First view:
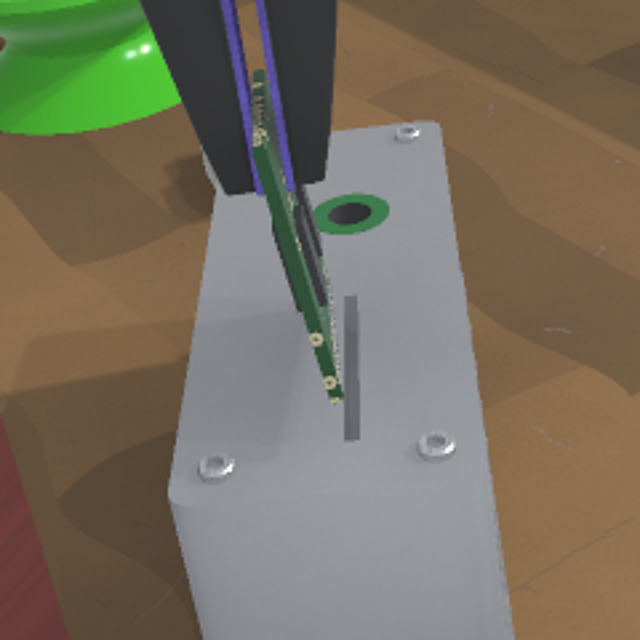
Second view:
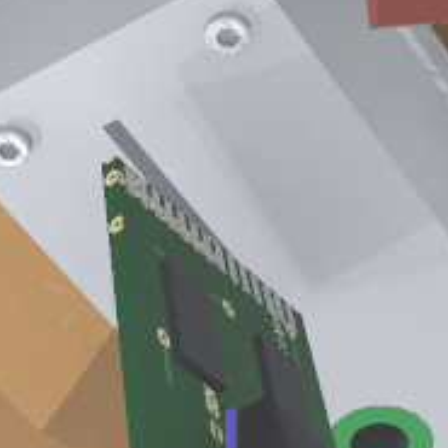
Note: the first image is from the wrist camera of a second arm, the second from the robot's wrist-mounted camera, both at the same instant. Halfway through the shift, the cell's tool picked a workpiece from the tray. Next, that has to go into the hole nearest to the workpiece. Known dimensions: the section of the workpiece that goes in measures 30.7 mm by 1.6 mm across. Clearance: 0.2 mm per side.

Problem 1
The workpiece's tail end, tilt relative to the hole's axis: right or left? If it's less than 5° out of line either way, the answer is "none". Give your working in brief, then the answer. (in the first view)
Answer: Leading end at (331, 341)
30 mm back along its center line: (263, 122)
If it were straight, that would be at (297, 127)
The difference has a component of 33.1 px left
At about 8.64 px/mm, that's 33.1 / 8.64 = 3.8 mm
Its tail end leans asin(3.8 / 30) = 7° that way, so its leading end points right
=> left
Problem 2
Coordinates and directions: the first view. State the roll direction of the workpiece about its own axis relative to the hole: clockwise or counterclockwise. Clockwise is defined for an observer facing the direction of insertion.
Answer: counterclockwise
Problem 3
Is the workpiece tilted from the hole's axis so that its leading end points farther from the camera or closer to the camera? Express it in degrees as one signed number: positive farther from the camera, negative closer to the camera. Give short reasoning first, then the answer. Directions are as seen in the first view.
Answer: If it were straight, the workpiece would be seen about 55° from end-on
It's seen about 63° from end-on
Its tail end leans 63 - 55 = 8° farther from the camera, so its leading end points closer to the camera
=> -8
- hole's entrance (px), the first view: (351, 362)
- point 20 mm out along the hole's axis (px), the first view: (330, 226)
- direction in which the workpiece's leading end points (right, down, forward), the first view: [0.28, 0.89, 0.35]
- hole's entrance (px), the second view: (196, 225)
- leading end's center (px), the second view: (206, 241)
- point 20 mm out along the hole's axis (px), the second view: (186, 391)
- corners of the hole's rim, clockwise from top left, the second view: (101, 127), (117, 118), (283, 316), (267, 323)
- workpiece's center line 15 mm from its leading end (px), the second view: (230, 369)
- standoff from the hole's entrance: 4.0 mm
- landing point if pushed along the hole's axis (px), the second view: (207, 212)
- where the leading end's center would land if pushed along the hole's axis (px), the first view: (336, 368)
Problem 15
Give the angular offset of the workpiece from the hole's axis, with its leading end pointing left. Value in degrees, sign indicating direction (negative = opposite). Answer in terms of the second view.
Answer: 10
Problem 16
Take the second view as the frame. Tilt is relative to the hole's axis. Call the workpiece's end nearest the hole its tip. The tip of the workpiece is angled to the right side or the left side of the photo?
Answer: It is angled to the left side.
